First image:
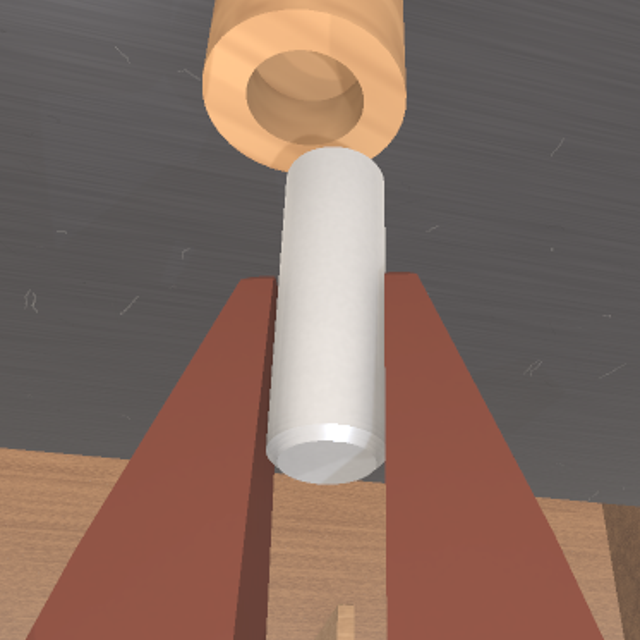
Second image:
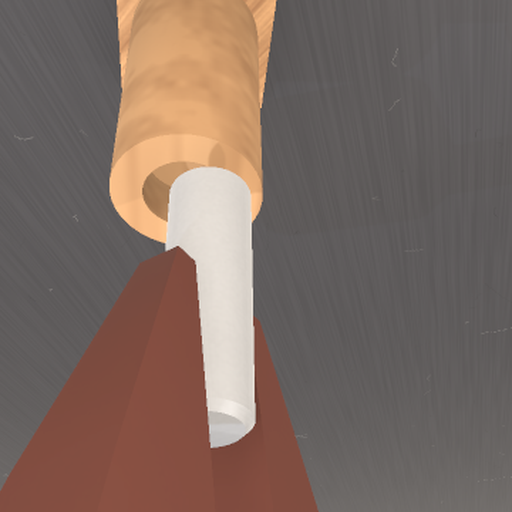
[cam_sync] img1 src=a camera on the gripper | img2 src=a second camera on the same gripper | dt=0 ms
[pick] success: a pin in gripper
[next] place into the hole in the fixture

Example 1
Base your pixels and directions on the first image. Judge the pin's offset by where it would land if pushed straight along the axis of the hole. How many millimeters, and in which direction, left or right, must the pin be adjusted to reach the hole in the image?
4.7 mm, left
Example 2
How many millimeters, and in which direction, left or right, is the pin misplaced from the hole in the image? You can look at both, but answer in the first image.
4.7 mm, right
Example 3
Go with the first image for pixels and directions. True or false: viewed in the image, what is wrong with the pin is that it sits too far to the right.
True
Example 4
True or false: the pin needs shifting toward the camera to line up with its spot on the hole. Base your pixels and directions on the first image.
True
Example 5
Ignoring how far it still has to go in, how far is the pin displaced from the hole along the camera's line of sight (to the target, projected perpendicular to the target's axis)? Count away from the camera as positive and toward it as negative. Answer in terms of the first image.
+7.3 mm
